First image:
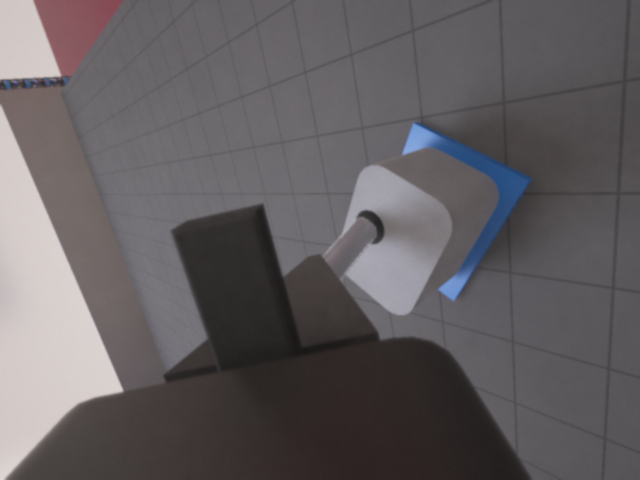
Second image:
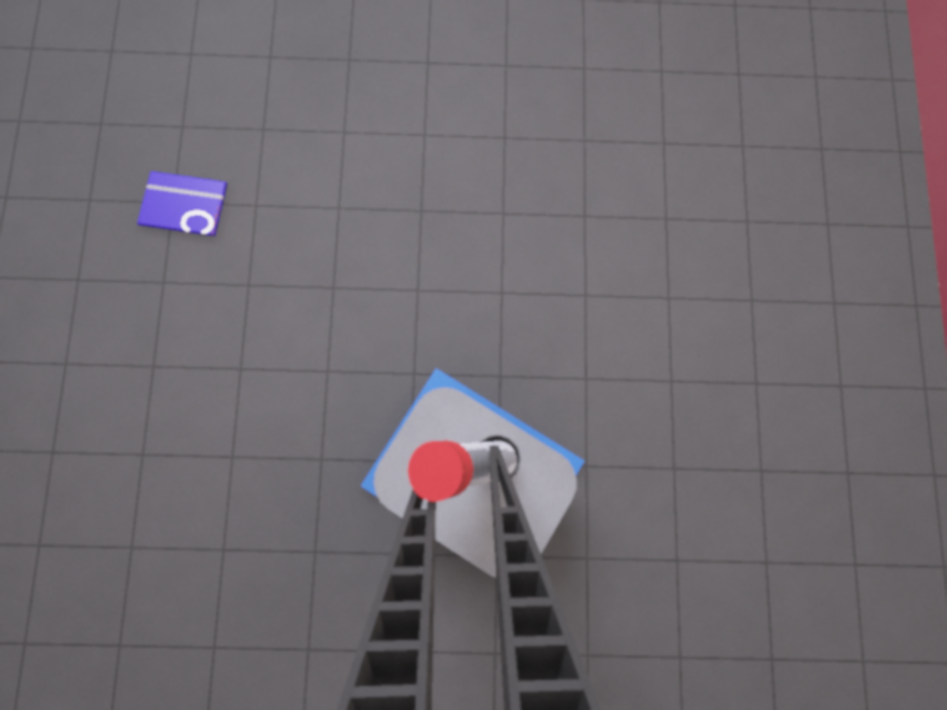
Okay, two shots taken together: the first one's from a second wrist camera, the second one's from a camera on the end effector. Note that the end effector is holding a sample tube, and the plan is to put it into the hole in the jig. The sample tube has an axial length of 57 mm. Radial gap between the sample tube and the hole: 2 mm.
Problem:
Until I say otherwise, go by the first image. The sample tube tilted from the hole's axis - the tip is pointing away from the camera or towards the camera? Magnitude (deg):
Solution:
Towards, 7°
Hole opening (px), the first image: (369, 227)
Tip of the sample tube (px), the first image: (366, 227)
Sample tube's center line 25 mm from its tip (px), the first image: (335, 263)
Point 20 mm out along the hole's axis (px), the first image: (340, 241)
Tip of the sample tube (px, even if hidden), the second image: (499, 459)
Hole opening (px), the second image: (497, 459)
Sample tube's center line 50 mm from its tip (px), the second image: (445, 468)
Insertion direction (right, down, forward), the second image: [-0.02, 0.15, 0.99]
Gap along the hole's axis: 2.2 mm
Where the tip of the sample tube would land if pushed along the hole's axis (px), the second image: (499, 459)
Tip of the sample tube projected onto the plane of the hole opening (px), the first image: (369, 225)
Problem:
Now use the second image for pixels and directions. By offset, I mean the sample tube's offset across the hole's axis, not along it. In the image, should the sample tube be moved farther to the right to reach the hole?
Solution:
No
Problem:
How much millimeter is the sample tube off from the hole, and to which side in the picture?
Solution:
0.9 mm to the right
